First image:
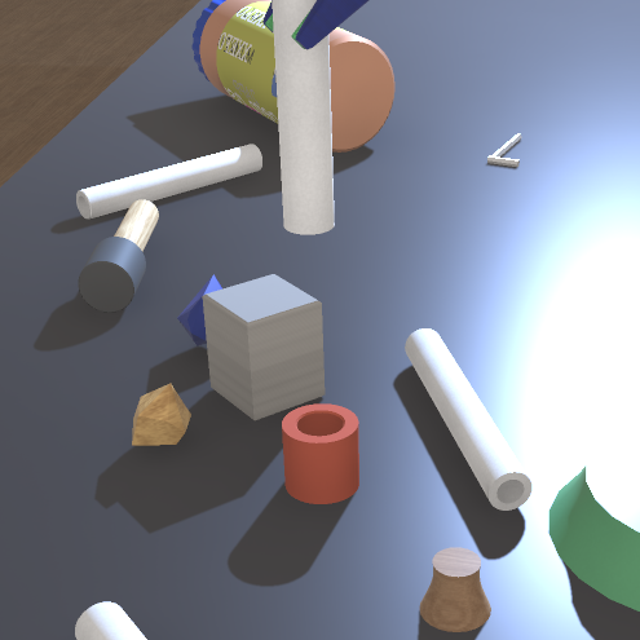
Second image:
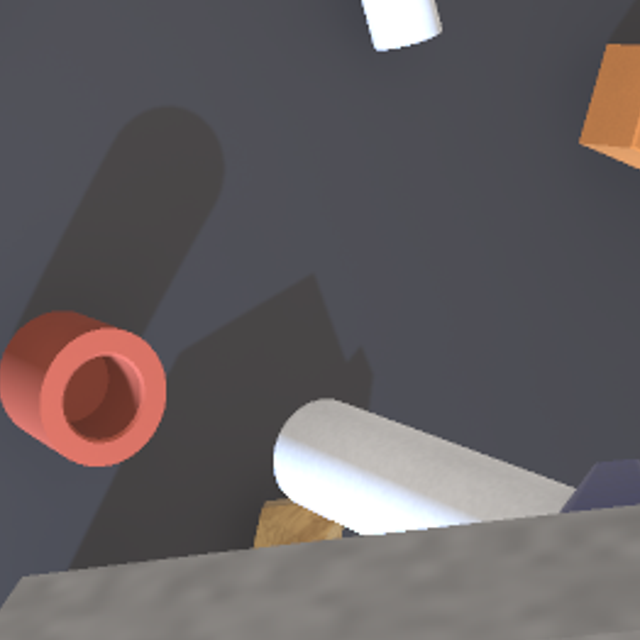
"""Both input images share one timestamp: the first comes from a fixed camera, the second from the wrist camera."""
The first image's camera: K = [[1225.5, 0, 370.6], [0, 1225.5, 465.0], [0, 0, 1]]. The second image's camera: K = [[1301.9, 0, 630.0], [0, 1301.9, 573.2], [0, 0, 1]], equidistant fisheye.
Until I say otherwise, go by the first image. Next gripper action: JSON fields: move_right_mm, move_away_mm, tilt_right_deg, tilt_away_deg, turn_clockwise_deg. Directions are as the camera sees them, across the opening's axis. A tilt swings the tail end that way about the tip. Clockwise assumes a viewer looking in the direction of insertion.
{"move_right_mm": 0.8, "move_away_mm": 5.6, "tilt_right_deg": 0, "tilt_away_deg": 0, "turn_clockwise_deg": 0}
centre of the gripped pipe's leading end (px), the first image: [309, 225]
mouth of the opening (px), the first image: [320, 422]
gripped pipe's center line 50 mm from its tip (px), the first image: [301, 27]
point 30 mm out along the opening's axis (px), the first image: [316, 330]
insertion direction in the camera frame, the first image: [0.01, 0.84, 0.54]
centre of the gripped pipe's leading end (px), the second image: [320, 453]
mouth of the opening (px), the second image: [104, 398]
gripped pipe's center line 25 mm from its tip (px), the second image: [445, 506]
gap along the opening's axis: 63.6 mm
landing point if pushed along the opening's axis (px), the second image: [113, 363]
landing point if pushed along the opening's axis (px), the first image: [317, 433]
